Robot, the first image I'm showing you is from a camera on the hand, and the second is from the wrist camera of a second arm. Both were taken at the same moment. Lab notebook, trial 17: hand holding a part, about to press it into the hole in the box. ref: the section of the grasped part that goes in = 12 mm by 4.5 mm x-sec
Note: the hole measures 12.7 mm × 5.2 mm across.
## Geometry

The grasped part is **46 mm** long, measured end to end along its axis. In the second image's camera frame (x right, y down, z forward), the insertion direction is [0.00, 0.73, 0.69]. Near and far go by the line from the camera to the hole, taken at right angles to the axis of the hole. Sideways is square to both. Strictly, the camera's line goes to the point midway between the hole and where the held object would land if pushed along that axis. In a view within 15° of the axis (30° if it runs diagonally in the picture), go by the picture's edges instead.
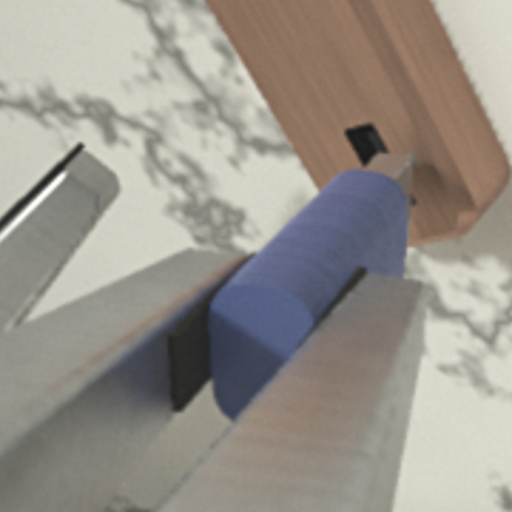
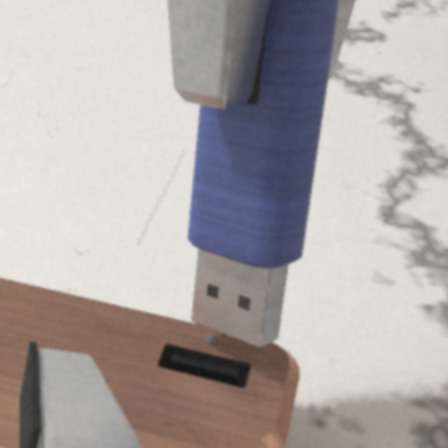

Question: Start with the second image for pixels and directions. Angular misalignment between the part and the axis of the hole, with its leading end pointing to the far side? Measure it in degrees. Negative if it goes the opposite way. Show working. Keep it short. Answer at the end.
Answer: If it were straight, the part would be seen about 48° from end-on
It's seen about 66° from end-on
Its tail end leans 66 - 48 = 18° to the far side, so its leading end points to the near side
=> -18
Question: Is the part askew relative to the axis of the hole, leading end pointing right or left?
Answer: right
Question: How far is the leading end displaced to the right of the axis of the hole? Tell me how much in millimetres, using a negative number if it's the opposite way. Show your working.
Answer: Leading end at (233, 330), hole at (204, 365)
Gap along the axis ≈ 4.6 mm
Pushed straight in, it lands at (228, 354)
Its miss has a component of 21.7 px right
Scale that way ≈ 7.15 px/mm
Offset = 21.7 / 7.15 = 3.0 mm
=> 3.0
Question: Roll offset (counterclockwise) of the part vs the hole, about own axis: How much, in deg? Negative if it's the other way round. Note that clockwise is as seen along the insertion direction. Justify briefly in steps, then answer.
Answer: Across its leading end, its midline runs from (199, 317) to (269, 344)
Matched to the hole, that would run from (191, 324) to (277, 337)
So it's rolled about 28° clockwise
=> -28
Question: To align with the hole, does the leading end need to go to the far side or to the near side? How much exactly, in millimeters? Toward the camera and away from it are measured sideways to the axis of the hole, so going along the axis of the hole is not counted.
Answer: near side, 3.3 mm
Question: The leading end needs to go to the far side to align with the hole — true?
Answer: no
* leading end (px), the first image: (394, 198)
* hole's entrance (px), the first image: (380, 167)
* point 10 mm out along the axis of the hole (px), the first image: (341, 204)
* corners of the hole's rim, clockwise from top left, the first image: (341, 130), (372, 121), (418, 204), (388, 211)
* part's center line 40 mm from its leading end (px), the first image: (285, 332)
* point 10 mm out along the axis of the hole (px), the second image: (214, 313)
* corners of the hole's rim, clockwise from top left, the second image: (164, 342), (252, 364), (245, 389), (156, 366)
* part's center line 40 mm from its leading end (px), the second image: (268, 35)
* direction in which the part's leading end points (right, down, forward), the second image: [-0.02, 0.91, 0.42]
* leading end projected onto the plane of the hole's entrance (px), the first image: (410, 181)
